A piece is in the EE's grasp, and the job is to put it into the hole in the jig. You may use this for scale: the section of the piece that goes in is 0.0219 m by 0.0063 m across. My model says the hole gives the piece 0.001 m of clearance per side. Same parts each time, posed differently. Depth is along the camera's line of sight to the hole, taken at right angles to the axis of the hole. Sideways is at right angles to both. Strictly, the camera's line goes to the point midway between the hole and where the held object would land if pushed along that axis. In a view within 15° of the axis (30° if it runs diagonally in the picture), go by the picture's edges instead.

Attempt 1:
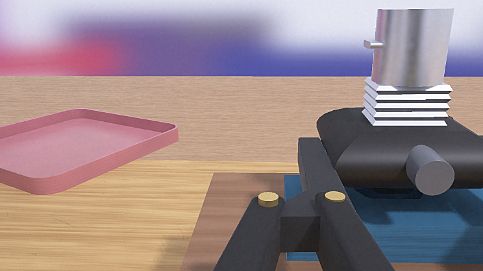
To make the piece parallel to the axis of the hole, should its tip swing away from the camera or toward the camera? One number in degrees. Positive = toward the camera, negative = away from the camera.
0
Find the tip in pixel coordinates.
[392, 191]

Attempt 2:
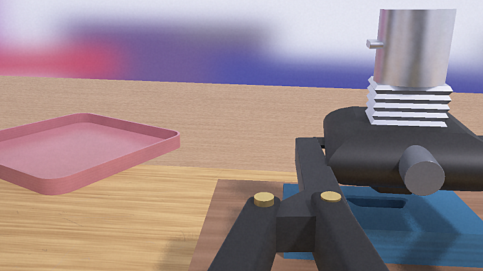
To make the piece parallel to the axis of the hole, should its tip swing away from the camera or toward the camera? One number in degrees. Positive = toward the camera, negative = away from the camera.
2
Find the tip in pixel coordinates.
[394, 191]
